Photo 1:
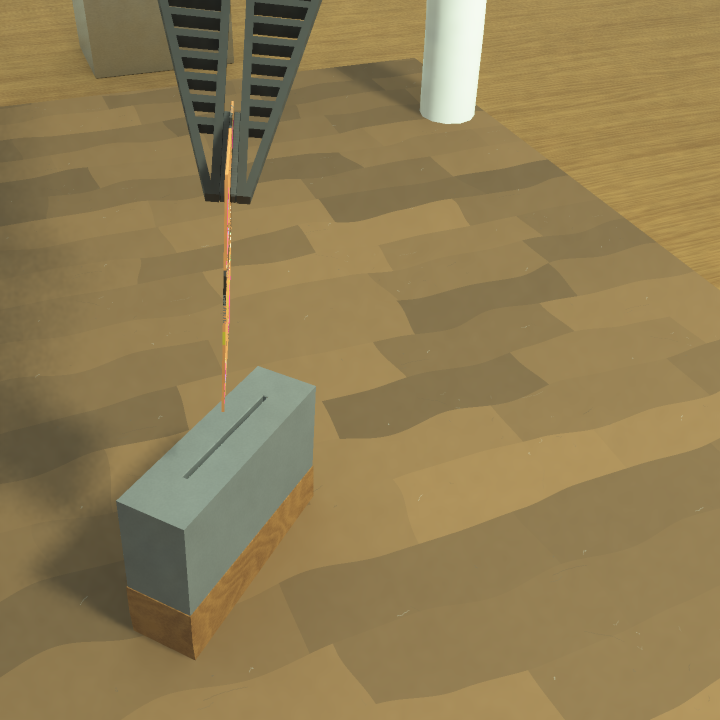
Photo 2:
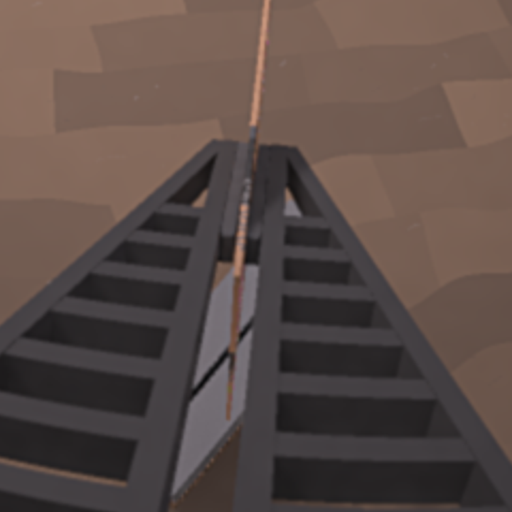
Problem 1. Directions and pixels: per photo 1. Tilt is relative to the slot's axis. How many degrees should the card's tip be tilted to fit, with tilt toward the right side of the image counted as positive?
2°
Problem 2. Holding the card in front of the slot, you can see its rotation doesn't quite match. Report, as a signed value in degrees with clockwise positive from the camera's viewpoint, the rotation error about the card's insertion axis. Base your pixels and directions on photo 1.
-31 degrees
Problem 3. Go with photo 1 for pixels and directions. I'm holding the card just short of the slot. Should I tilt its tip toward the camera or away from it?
Toward the camera.
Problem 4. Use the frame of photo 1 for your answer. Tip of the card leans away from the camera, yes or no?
Yes
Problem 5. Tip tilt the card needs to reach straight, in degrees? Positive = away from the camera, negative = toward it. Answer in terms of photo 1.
-2°
